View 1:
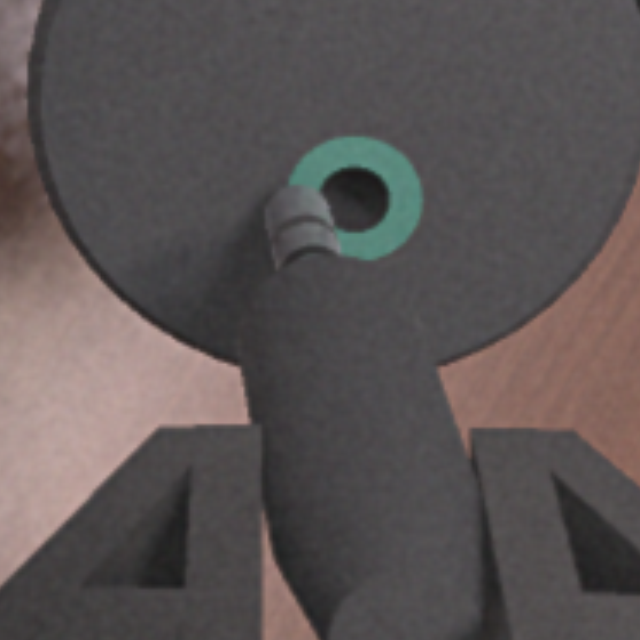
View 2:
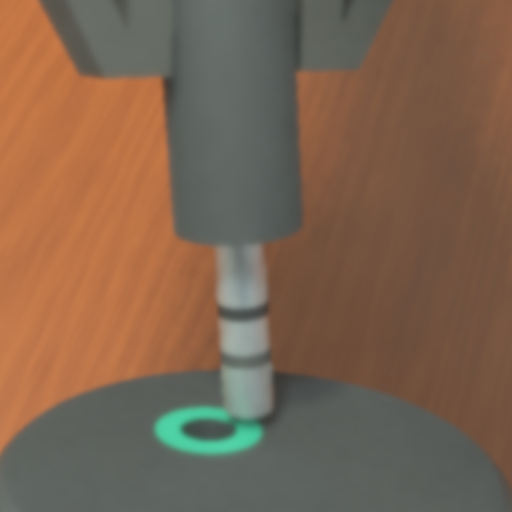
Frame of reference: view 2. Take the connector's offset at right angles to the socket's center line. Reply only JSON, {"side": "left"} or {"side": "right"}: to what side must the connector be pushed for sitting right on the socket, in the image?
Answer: {"side": "left"}
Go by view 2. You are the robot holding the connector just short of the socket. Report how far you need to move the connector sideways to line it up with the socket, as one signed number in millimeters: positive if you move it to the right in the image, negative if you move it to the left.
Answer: -3 mm
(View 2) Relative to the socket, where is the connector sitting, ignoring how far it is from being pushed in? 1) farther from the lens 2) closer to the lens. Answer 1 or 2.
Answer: 1
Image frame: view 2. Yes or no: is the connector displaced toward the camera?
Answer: No
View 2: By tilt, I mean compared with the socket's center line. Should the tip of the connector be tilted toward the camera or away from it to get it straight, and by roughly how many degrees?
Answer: Toward the camera, 2°
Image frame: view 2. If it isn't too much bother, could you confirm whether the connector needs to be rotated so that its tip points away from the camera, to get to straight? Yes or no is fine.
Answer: No
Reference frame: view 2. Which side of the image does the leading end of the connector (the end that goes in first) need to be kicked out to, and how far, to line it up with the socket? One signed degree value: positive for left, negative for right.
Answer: 5°
